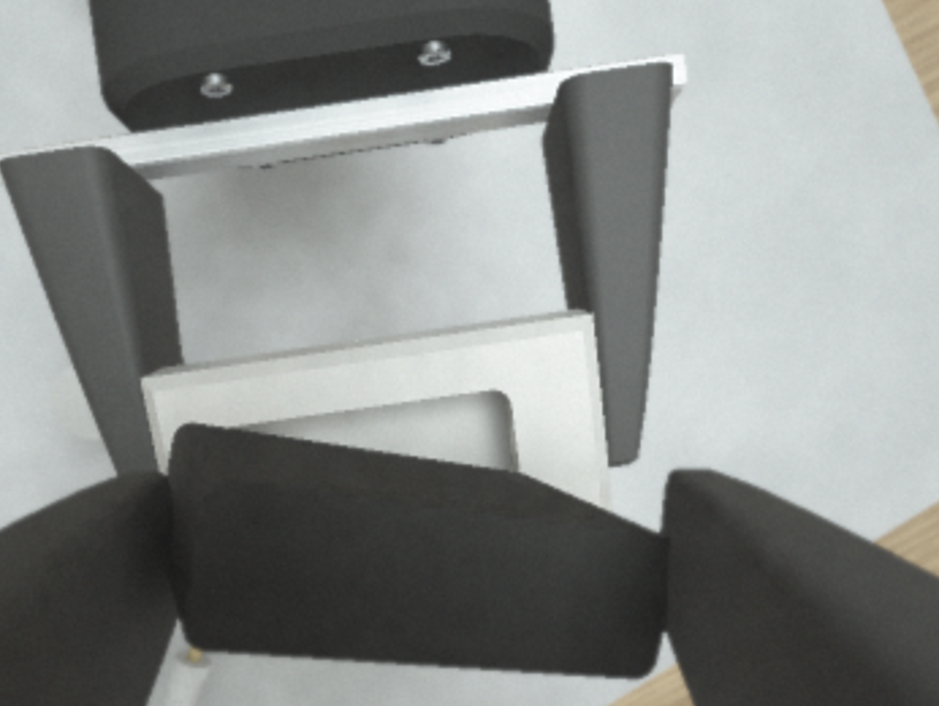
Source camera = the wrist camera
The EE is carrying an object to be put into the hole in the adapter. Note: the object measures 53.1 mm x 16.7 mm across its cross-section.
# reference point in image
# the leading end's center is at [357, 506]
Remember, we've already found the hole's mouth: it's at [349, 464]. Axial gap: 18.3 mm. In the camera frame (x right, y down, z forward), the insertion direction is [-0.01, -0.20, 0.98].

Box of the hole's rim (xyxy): [172, 387, 522, 540]
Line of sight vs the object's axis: 20.2°
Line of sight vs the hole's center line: 13.9°
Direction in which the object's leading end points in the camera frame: [-0.34, -0.16, 0.93]
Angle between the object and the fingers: 21.7°
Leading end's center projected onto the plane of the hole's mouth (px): [364, 475]

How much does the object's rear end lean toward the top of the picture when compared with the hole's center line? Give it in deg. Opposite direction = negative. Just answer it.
2.1

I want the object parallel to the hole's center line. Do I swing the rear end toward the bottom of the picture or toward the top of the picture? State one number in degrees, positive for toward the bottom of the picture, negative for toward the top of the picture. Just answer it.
2.1

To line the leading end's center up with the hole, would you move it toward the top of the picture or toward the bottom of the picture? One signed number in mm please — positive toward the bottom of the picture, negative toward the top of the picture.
-1.8

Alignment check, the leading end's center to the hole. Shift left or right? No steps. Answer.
Left

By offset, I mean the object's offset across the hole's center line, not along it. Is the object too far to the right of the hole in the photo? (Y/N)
Y

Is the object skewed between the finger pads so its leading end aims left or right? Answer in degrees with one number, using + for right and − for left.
-18.9

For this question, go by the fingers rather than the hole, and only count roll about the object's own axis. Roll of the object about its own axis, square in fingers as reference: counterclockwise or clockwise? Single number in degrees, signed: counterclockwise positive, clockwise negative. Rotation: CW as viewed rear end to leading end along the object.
-12.1

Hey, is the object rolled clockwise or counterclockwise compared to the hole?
Clockwise

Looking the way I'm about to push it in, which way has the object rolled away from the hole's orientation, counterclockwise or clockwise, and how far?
Clockwise, 20.3°.
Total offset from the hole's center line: 3.0 mm
